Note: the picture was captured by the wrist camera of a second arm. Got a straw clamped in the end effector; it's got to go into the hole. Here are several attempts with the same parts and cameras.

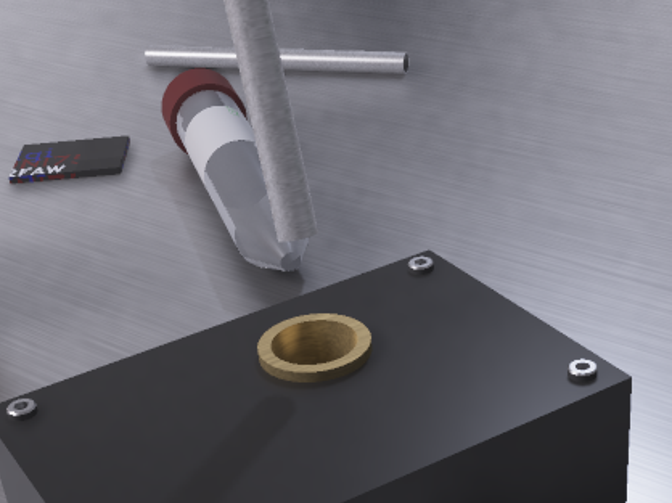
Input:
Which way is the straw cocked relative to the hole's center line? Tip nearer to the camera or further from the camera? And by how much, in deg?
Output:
15° nearer
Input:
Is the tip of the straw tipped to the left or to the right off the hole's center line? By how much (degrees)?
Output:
6° right
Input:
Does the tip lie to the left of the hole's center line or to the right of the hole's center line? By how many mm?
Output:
1 mm left
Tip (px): (298, 236)
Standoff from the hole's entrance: 18 mm

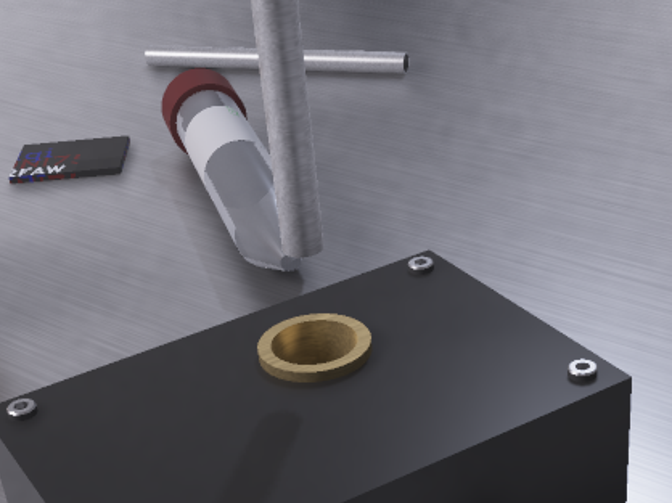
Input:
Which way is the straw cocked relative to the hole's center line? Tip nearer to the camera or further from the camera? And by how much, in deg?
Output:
0°
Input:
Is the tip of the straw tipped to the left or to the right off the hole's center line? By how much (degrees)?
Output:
0°
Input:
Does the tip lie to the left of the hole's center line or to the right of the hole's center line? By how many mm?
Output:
0 mm
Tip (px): (303, 248)
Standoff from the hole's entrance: 17 mm
